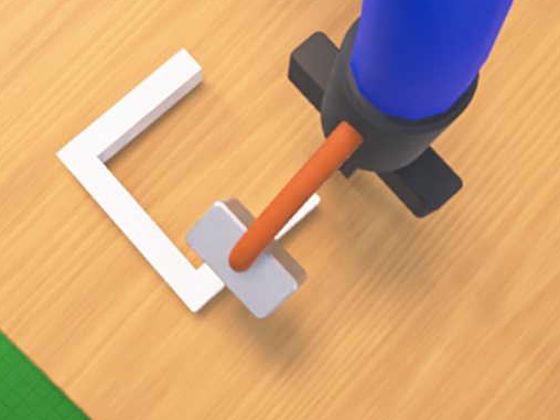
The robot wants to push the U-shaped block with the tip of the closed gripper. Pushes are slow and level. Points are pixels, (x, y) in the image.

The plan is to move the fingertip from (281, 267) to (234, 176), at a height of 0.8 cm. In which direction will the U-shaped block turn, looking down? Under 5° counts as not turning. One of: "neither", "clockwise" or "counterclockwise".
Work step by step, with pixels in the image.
In the image, it goes mostly up.
The center of mass is at (173, 193).
The push's line passes right of the center of mass.
Pushing up, right of the center of mass, turns it counterclockwise.
Answer: counterclockwise
